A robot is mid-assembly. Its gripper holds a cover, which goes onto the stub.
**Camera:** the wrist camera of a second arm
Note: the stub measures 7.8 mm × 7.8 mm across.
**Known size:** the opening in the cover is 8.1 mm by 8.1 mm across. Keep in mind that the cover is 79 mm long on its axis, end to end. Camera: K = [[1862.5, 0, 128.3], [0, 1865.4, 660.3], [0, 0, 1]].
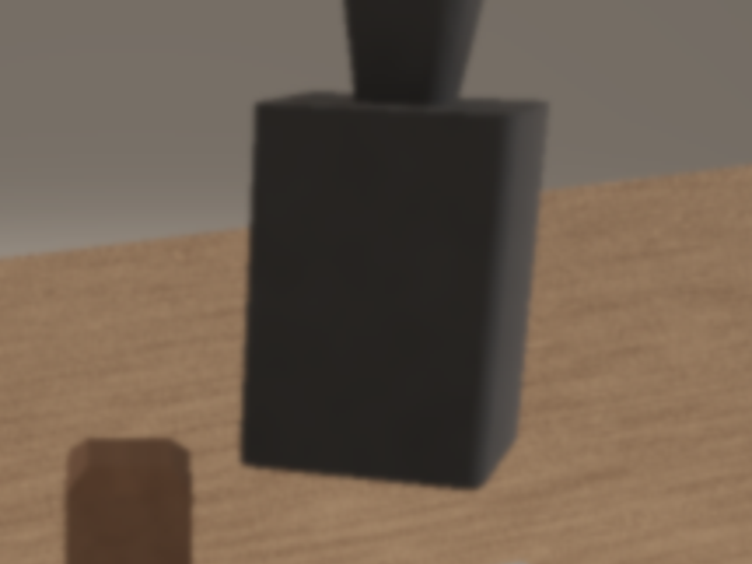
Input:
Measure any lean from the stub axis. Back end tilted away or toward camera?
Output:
away
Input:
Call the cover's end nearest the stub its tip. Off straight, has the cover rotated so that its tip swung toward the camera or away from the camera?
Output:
Toward the camera
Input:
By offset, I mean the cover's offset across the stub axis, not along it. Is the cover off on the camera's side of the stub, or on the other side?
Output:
the camera's side
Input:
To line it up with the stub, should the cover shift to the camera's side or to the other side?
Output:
the other side
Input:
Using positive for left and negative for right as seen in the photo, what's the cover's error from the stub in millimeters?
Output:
-15.4 mm
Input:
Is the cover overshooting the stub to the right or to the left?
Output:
right
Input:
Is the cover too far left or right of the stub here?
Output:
right
